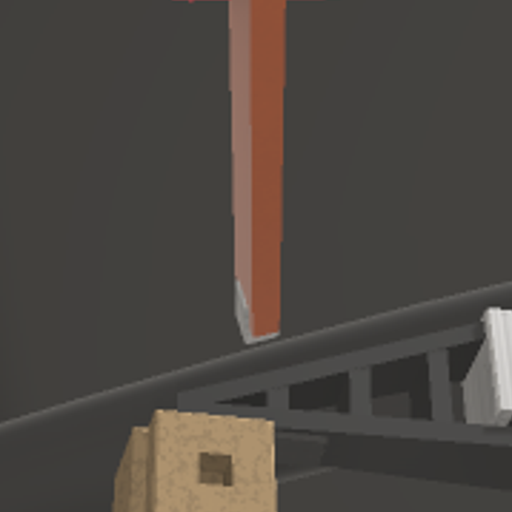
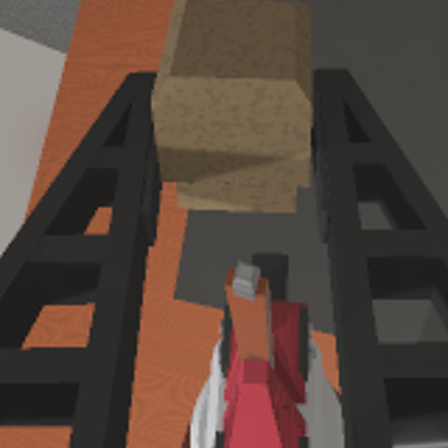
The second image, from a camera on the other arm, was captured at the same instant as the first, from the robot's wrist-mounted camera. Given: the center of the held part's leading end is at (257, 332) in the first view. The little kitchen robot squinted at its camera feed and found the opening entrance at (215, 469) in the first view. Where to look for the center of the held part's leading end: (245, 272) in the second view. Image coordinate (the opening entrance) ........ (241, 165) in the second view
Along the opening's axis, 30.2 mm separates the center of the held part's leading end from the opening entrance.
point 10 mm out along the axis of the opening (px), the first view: (234, 428)
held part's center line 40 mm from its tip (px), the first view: (256, 78)
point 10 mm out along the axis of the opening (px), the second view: (242, 209)
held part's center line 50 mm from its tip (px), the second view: (255, 346)
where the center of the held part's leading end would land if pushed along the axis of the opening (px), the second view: (241, 151)
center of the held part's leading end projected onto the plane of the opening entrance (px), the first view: (197, 466)
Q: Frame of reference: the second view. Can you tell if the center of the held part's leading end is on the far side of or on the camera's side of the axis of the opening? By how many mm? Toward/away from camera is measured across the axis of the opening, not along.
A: far side, 2.4 mm
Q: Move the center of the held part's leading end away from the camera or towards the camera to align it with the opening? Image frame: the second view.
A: towards
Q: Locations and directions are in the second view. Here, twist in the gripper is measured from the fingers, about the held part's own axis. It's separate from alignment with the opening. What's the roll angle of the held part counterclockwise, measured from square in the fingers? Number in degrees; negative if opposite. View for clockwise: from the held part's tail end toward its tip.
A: 13.6
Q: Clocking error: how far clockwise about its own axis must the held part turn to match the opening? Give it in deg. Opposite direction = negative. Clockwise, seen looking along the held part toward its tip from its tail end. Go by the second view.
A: 13.6
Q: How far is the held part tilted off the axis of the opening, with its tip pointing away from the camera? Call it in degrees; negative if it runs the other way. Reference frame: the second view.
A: -14.4
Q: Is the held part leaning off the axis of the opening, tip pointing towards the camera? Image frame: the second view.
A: yes
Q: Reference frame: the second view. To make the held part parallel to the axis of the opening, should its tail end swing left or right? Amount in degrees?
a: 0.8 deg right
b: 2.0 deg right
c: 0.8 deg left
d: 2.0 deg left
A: d
